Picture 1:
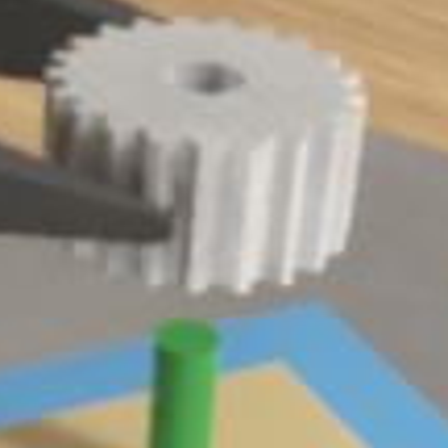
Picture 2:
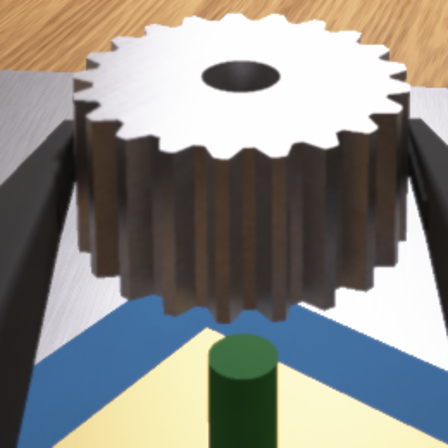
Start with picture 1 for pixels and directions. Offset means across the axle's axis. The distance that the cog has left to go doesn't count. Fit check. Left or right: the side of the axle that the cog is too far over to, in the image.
Left
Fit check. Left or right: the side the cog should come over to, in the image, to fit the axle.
Right
